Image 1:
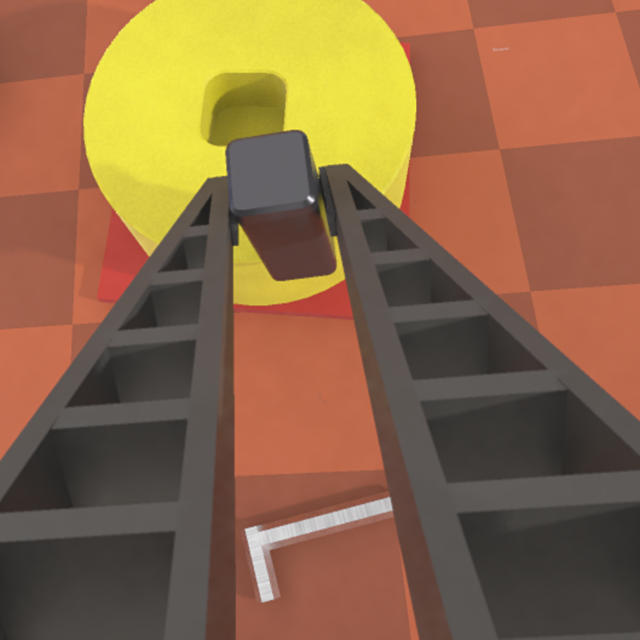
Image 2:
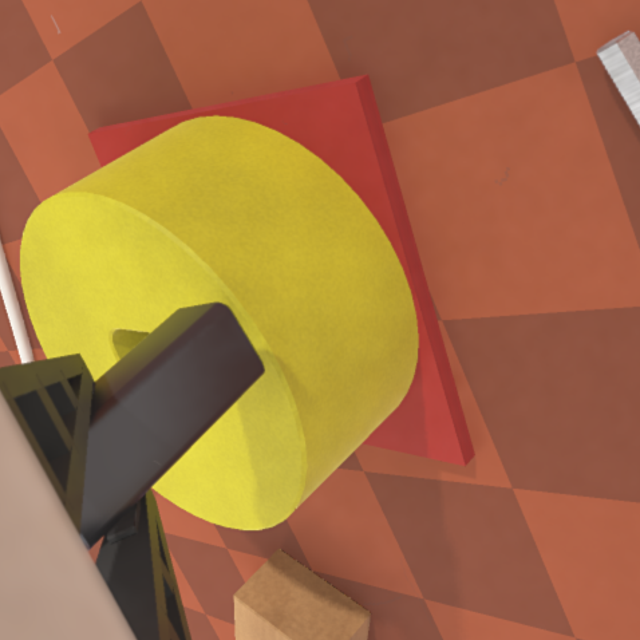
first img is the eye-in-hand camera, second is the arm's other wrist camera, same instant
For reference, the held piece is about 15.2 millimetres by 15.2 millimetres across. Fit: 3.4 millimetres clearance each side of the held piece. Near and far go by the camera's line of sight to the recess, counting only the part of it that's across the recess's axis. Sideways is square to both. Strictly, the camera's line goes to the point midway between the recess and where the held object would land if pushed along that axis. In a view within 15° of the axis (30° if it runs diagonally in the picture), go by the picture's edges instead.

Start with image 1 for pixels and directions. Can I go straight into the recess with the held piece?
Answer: Not yet. Swing the held piece's tail end 4 degrees right, pivoting on its tip. Turn it 10 degrees clockwise, as seen from its tail end. Shift the held piece 6.3 mm left and 43.1 mm to the far side. Then slide it straight in.
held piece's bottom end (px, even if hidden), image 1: (300, 247)
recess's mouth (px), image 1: (242, 107)
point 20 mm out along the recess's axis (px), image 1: (232, 67)
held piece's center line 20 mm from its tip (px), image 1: (288, 216)
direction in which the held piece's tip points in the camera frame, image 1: [0.23, 0.41, 0.88]
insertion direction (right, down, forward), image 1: [0.16, 0.42, 0.89]
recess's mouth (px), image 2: (150, 374)
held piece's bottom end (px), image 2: (222, 338)
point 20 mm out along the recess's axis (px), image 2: (84, 425)
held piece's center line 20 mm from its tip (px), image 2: (145, 410)
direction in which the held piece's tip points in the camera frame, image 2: [0.65, -0.57, 0.49]
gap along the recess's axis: 7.9 mm
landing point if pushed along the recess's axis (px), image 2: (251, 315)
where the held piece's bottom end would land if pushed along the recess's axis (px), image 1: (302, 257)
